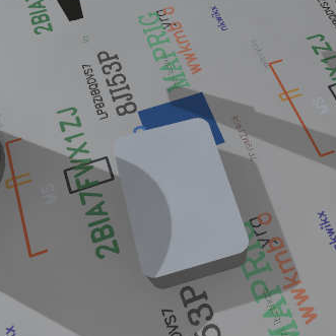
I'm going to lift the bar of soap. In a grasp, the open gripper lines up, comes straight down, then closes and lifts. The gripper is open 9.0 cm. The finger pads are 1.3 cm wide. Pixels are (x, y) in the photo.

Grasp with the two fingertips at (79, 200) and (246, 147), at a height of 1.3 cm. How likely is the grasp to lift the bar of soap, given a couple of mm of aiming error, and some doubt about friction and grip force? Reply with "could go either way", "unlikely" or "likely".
likely
